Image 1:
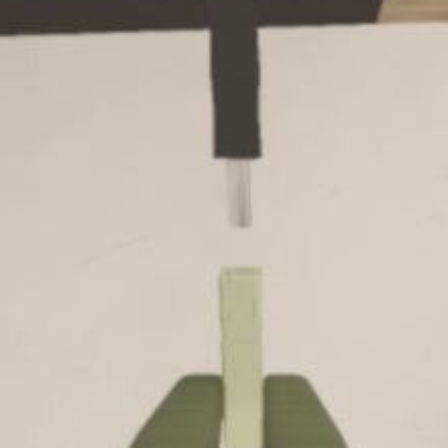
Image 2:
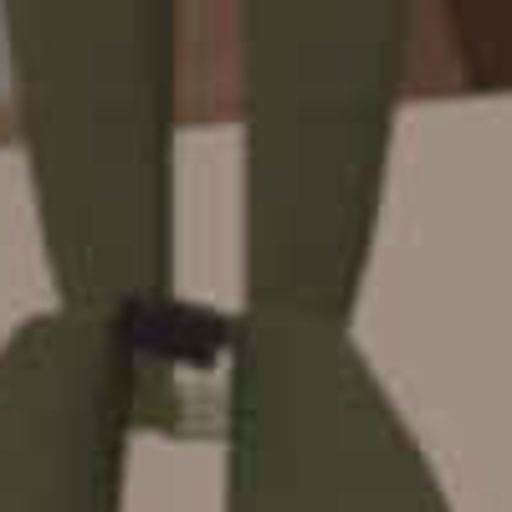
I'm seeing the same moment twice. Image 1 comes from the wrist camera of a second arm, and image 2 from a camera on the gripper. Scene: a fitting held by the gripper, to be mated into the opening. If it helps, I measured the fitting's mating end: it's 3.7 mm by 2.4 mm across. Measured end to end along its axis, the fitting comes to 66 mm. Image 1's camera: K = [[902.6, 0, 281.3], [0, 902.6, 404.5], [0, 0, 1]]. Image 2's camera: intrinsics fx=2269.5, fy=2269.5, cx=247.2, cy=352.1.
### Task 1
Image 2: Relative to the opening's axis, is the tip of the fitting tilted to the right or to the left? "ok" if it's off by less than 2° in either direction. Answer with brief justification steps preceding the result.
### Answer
Tip at (192, 318)
50 mm back along its center line: (173, 329)
If it were straight, that would be at (163, 297)
The difference has a component of 9.9 px to the right
At about 15.42 px/mm, that's 9.9 / 15.42 = 0.6 mm
Its rear end leans asin(0.6 / 50) = 1° that way, so its tip points to the left
Final answer: ok
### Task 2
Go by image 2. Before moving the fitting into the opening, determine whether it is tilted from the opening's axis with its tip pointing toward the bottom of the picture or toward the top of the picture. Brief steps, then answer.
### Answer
Tip at (192, 318)
50 mm back along its center line: (173, 329)
If it were straight, that would be at (163, 297)
The difference has a component of 31.6 px toward the bottom of the picture
At about 15.43 px/mm, that's 31.6 / 15.43 = 2.0 mm
Its rear end leans asin(2.0 / 50) = 2° that way, so its tip points toward the top of the picture
Final answer: Up
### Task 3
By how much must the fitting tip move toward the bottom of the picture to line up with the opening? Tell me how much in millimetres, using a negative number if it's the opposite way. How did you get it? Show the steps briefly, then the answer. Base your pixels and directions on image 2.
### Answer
Tip at (192, 318), opening at (200, 409)
Gap along the axis ≈ 9.8 mm
Pushed straight in, it lands at (196, 321)
Its miss has a component of 88.1 px toward the top of the picture
Scale that way ≈ 10.98 px/mm
Offset = 88.1 / 10.98 = 8.0 mm
Final answer: 8.0
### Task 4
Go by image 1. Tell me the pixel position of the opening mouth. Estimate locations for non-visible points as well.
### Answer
(240, 270)
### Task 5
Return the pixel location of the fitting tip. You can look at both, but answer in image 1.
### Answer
(240, 226)
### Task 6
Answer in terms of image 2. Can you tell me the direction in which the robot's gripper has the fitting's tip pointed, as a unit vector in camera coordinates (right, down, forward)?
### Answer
[0.00, -0.03, 1.00]
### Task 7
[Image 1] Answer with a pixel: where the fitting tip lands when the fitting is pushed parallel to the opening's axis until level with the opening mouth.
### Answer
(241, 286)
